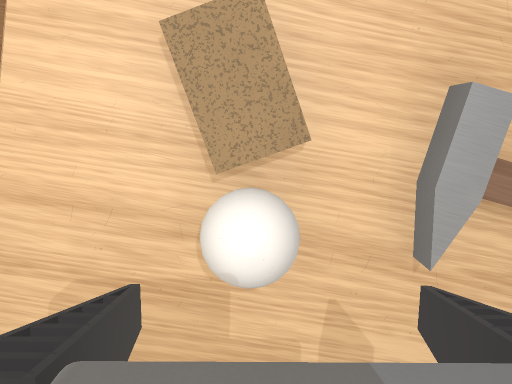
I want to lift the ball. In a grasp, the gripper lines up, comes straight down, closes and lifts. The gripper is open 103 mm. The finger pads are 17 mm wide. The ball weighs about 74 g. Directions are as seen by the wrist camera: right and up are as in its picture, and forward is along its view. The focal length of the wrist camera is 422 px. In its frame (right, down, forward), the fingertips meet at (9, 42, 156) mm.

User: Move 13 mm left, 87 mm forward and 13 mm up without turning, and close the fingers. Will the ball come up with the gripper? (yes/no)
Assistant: no

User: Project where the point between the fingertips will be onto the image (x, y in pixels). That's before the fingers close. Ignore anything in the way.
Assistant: (249, 243)

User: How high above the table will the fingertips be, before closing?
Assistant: 51 mm
